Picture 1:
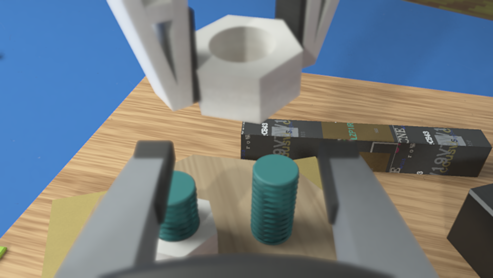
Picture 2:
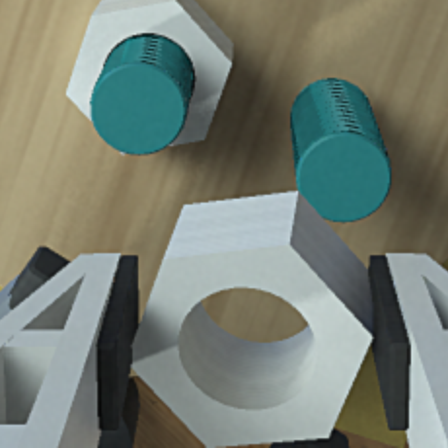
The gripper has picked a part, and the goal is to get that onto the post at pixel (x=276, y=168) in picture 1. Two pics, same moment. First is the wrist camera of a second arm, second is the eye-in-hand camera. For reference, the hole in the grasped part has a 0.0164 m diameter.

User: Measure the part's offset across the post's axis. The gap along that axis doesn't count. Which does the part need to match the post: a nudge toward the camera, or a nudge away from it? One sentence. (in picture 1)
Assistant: It needs a nudge away from the camera.
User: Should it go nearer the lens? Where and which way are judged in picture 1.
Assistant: No
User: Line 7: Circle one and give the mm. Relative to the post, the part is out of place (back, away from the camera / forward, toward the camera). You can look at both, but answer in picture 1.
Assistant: Forward, toward the camera, 8.9 mm
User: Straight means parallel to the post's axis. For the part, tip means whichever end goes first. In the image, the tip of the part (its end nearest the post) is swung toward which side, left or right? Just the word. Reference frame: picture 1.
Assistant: right
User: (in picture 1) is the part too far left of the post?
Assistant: yes
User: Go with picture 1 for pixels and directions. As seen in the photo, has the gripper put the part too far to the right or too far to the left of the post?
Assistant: It has put it too far to the left.
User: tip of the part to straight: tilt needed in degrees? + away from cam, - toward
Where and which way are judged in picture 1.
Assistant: -7°
